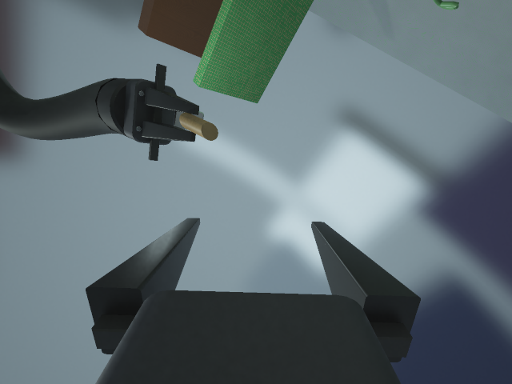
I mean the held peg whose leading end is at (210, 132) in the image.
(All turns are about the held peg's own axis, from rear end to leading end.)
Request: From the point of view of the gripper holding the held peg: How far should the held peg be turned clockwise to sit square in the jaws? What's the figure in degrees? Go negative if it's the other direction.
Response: 25.5
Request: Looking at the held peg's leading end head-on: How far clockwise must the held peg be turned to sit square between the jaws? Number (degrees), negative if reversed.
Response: -25.5
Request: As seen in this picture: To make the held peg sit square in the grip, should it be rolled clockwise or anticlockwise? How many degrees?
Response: 25.5° anticlockwise
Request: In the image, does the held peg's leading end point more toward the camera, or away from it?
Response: toward
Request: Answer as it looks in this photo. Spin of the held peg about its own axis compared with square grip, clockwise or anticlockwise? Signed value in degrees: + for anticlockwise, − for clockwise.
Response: -25.5
